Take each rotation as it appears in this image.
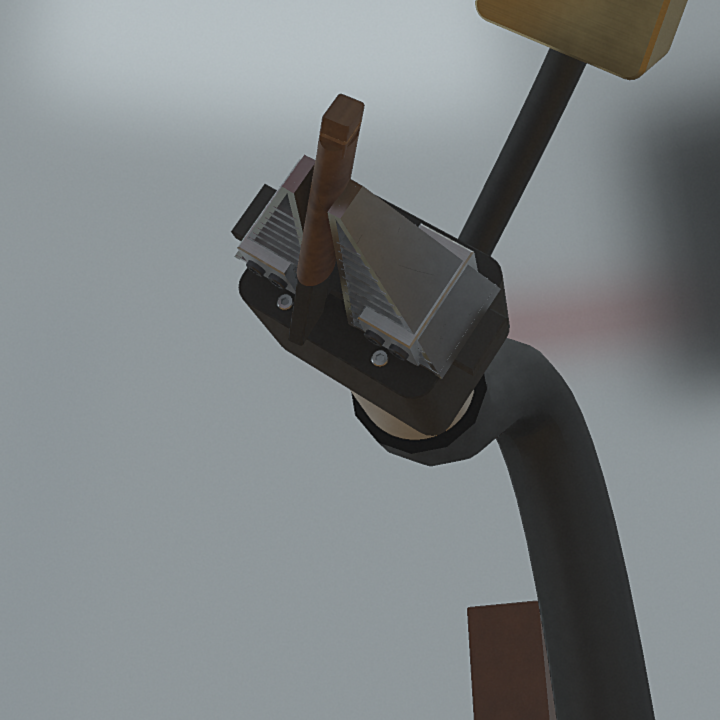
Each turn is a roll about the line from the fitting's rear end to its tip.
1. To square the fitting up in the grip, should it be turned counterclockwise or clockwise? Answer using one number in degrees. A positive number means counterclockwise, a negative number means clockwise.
-12
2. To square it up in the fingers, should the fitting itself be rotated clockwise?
yes
